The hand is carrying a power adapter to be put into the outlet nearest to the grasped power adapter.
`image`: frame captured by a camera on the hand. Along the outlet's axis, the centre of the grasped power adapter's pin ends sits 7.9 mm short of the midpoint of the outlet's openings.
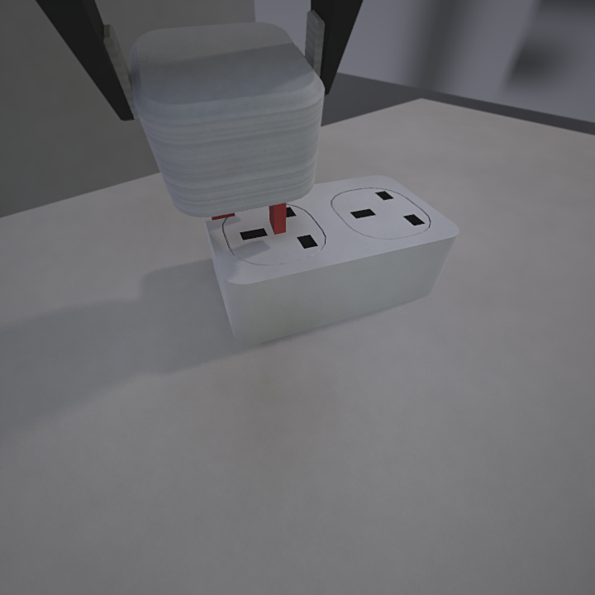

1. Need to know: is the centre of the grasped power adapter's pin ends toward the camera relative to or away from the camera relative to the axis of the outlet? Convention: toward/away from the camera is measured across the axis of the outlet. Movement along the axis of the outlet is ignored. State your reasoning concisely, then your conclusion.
Tip at [243, 211], outlet at [273, 230]
Gap along the axis ≈ 7.9 mm
Pushed straight in, it lands at [245, 229]
Its miss has a component of 2.0 px away from the camera
Scale that way ≈ 1.45 px/mm
Offset = 2.0 / 1.45 = 1.4 mm
So: away

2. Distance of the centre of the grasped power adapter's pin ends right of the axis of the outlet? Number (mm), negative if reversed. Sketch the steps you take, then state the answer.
Tip at [243, 211], outlet at [273, 230]
Gap along the axis ≈ 7.9 mm
Pushed straight in, it lands at [245, 229]
Its miss has a component of 27.1 px left
Scale that way ≈ 2.67 px/mm
Offset = 27.1 / 2.67 = 10.1 mm
So: -10.1

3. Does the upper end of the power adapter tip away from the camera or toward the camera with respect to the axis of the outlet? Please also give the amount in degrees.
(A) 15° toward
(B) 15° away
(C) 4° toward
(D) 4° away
A

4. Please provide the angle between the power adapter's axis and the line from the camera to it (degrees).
46

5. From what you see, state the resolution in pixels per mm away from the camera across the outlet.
1.5

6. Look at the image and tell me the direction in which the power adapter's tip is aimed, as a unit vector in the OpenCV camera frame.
[-0.04, 0.51, 0.86]

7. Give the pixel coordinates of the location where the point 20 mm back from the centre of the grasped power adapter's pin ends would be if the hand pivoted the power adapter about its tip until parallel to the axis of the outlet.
[237, 153]
